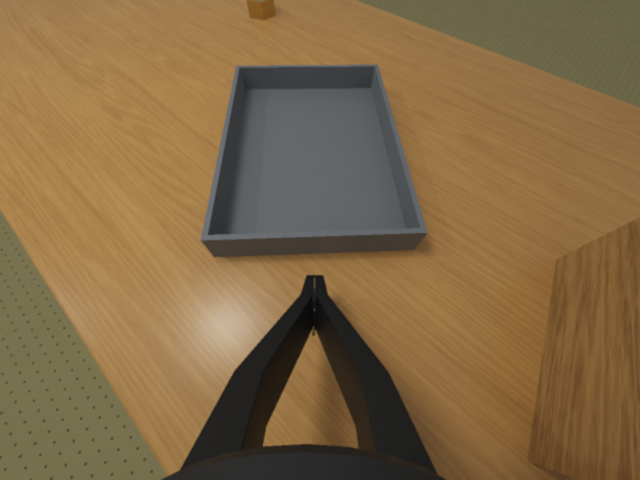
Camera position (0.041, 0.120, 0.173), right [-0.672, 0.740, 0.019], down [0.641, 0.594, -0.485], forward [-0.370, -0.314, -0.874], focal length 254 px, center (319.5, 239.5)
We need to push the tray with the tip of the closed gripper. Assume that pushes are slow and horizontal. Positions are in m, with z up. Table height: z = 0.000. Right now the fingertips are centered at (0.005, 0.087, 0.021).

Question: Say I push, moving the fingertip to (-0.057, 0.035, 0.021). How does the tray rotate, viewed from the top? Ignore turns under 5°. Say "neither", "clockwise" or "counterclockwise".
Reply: neither
